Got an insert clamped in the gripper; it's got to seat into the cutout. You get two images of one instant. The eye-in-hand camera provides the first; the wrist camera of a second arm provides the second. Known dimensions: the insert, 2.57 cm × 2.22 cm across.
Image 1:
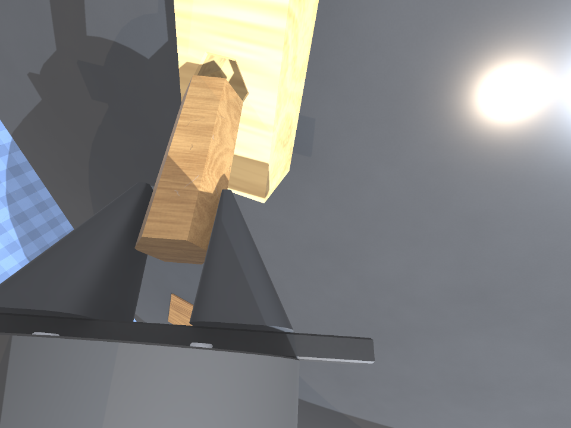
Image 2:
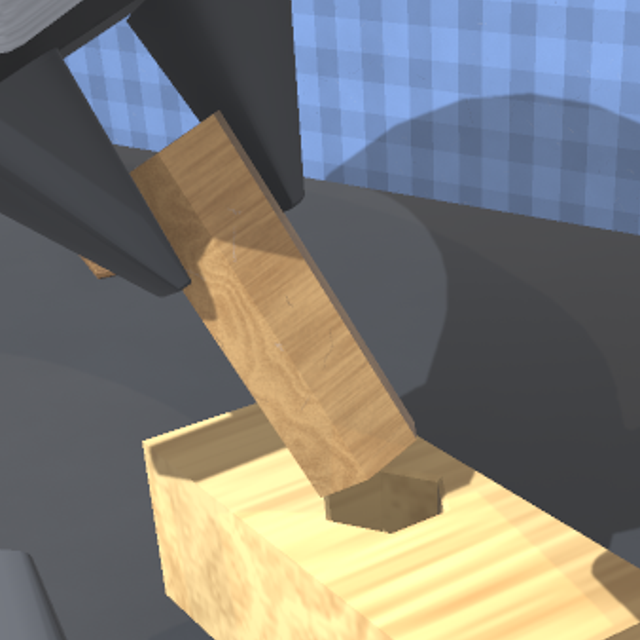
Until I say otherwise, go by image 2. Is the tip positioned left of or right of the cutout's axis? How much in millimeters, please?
Left, 3.1 mm
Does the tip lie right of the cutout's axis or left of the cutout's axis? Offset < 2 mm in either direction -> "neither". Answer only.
Left
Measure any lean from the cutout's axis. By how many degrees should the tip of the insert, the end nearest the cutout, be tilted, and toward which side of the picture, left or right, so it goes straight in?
29° to the left
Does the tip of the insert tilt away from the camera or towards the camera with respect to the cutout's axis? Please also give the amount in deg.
Towards, 11 degrees
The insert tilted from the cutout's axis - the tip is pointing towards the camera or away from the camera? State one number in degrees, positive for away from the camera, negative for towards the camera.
-11
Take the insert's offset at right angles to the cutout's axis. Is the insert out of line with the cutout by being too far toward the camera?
No
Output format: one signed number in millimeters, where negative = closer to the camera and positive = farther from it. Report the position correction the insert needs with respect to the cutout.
-2.4
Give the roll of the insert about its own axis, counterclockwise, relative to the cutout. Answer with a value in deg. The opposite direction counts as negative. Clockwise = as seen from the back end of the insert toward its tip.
0
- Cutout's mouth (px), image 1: [220, 85]
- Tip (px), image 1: [213, 99]
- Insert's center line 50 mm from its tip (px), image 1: [188, 198]
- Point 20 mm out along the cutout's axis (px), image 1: [193, 96]
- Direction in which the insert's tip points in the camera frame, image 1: [0.06, -0.88, 0.48]
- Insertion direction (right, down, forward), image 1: [0.34, -0.54, 0.77]
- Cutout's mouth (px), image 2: [385, 497]
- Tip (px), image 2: [368, 459]
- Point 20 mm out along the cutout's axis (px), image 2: [381, 407]
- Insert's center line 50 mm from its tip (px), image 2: [227, 241]
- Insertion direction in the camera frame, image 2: [0.06, 0.81, 0.58]
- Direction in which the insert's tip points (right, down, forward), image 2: [0.54, 0.77, 0.35]
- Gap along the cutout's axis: 7.6 mm
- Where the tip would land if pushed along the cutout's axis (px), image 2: [369, 492]
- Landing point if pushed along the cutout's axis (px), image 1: [222, 94]
